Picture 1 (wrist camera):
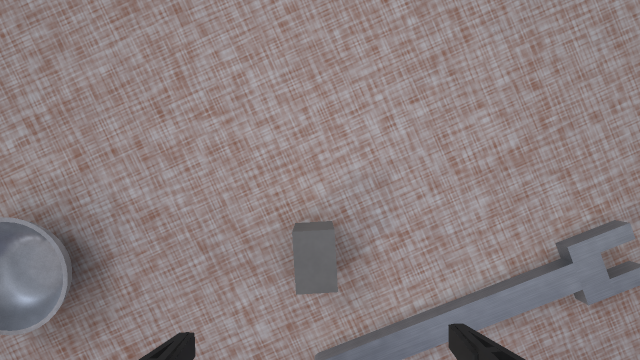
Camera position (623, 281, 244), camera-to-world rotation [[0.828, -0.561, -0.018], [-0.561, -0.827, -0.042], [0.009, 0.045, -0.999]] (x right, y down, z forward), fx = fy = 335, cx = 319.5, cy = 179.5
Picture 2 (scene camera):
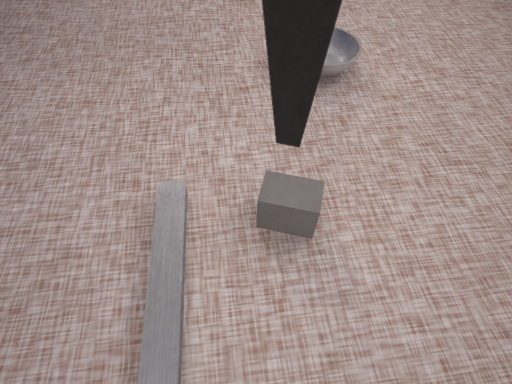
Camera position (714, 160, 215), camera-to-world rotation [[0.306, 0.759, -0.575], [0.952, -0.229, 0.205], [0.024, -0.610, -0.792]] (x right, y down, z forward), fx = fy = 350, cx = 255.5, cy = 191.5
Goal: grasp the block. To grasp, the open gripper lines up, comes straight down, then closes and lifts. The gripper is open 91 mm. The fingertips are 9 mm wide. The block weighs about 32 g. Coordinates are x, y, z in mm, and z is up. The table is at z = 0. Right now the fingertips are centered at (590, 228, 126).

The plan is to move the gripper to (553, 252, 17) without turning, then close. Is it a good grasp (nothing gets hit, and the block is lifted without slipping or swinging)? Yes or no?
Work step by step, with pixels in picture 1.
Open fingertips: (189, 260) and (322, 256)
Their height above the table: 17 mm
Way in: a finger hits the block at (325, 256).
Answer: No
